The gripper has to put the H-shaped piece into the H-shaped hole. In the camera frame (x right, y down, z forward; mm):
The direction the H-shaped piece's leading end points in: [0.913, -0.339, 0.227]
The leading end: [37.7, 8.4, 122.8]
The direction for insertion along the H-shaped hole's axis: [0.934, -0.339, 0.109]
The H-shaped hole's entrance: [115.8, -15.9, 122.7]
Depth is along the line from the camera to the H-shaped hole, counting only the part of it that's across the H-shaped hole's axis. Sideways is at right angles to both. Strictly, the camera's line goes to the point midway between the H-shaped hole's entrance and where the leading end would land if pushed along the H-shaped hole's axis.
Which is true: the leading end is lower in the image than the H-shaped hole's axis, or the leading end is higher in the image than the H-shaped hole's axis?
higher
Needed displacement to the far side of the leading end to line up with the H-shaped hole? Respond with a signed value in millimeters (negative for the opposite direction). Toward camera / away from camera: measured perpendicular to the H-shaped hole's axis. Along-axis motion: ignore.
-8
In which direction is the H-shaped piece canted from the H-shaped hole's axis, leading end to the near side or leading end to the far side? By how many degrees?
7° to the far side
